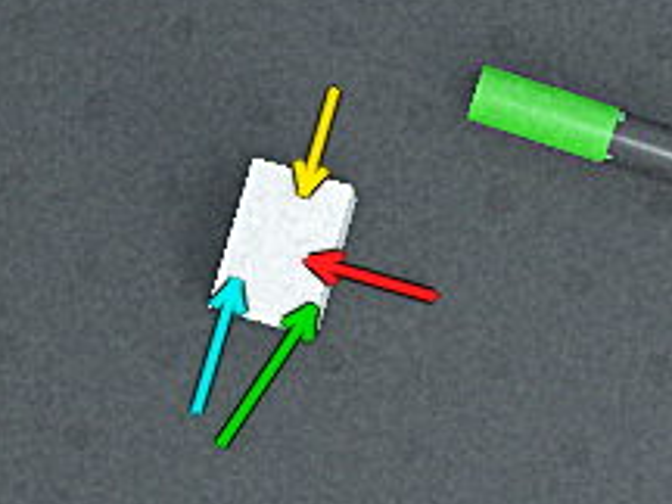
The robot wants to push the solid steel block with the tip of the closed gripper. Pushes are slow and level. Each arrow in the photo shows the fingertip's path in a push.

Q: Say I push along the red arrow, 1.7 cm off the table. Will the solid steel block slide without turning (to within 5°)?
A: Yes.
